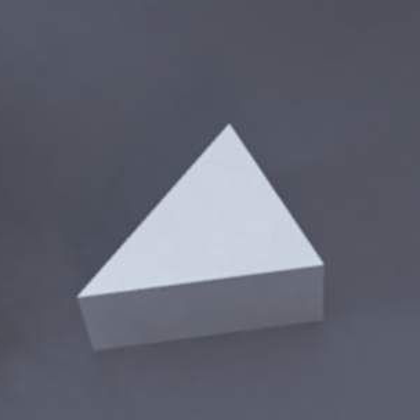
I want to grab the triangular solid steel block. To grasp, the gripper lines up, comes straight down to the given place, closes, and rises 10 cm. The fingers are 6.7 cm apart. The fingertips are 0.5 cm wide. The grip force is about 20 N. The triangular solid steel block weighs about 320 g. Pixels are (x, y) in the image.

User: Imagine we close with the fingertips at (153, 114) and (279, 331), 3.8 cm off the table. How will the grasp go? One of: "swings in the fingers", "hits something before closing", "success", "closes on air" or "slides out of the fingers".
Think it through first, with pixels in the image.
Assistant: Way in: clear.
Between the pads: nothing. They close 0.5 cm short of it.
Answer: closes on air
